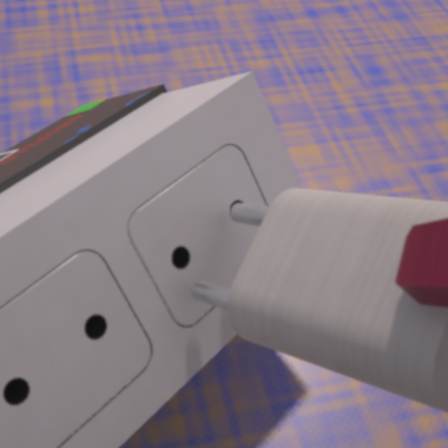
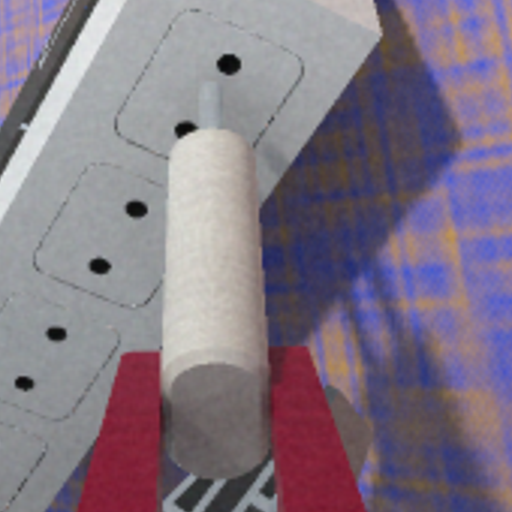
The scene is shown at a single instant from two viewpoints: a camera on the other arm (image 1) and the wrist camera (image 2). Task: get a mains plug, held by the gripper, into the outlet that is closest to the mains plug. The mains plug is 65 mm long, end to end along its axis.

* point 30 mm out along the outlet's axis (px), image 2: [202, 196]
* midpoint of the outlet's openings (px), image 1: [210, 233]
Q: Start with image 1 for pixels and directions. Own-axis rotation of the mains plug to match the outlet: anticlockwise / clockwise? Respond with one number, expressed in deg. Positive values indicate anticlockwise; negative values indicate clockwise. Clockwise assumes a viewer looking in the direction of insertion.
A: -29
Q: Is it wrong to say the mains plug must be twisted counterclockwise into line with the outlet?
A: Yes
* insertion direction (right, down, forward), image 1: [-0.64, -0.01, 0.77]
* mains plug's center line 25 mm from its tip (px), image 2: [213, 216]
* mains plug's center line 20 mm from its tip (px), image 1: [281, 265]
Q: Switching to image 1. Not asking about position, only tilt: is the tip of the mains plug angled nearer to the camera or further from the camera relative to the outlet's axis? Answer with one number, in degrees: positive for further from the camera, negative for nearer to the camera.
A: 1
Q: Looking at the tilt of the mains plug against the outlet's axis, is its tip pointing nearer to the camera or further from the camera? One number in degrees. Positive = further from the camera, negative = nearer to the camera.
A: 1
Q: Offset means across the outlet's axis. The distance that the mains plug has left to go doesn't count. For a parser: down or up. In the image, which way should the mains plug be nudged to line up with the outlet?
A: up
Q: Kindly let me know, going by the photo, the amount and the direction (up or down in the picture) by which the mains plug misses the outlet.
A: Down, 4 mm
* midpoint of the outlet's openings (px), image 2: [207, 98]
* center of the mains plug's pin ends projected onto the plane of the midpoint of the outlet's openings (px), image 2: [213, 112]
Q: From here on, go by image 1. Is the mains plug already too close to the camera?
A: Yes
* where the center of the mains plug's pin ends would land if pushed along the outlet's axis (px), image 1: [207, 250]
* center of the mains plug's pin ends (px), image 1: [217, 251]
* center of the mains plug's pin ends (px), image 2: [212, 123]
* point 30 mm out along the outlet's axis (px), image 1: [310, 235]
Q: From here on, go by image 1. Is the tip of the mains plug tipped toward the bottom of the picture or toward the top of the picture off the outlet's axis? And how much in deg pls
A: 6° up
